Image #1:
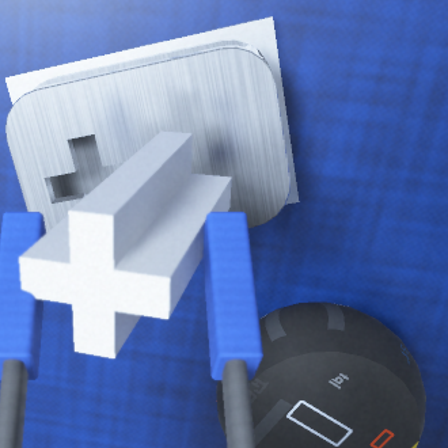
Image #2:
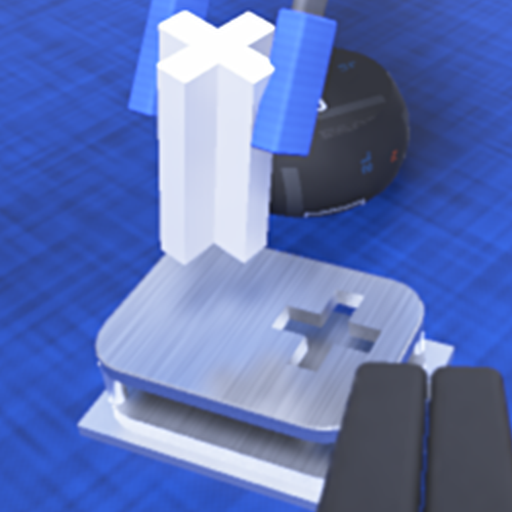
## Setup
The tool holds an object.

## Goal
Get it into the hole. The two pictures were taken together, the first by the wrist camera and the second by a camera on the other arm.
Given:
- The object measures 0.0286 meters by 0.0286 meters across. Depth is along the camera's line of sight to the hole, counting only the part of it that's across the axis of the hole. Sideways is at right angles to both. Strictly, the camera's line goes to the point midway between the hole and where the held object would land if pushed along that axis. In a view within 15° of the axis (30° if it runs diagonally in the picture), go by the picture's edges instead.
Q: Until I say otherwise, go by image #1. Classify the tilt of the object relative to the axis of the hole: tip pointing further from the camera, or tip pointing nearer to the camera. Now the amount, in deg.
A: 5° nearer

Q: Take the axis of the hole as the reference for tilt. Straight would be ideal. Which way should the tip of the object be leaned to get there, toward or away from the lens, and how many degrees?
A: Away from the lens, 5°

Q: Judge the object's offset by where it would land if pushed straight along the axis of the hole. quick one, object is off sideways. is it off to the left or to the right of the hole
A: to the right

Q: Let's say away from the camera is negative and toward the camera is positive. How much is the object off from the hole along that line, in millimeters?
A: +18.1 mm

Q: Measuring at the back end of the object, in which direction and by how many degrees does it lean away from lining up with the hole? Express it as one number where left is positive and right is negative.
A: +10°

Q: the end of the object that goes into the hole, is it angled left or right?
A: right

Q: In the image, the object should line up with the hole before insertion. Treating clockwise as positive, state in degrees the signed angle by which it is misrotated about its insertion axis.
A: +13°

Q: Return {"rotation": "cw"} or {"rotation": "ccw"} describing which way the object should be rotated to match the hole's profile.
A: {"rotation": "ccw"}

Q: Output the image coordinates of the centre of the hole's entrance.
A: (92, 182)

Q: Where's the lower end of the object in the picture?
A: (175, 187)

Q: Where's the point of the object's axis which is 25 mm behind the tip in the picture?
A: (147, 221)

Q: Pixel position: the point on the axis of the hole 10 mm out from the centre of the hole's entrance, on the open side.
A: (86, 192)

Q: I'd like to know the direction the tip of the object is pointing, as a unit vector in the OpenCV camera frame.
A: [0.32, -0.39, 0.87]

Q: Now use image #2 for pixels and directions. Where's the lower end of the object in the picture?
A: (213, 226)

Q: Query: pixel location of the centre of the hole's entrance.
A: (327, 328)

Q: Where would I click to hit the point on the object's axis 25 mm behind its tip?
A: (215, 156)

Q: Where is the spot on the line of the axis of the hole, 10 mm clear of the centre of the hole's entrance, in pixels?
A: (323, 302)

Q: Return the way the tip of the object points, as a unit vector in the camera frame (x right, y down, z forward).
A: [-0.17, 0.77, 0.62]

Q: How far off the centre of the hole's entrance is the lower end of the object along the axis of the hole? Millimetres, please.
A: 30.8 mm

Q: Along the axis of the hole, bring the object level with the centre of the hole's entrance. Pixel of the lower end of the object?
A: (230, 310)

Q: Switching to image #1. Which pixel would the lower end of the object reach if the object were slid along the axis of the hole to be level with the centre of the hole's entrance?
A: (181, 156)
